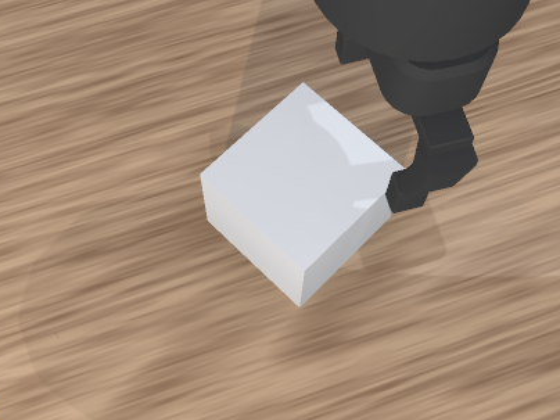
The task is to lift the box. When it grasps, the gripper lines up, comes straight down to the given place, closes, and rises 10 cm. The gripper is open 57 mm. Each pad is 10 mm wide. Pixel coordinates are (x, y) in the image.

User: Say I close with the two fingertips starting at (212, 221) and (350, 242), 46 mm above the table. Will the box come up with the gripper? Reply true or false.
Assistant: false
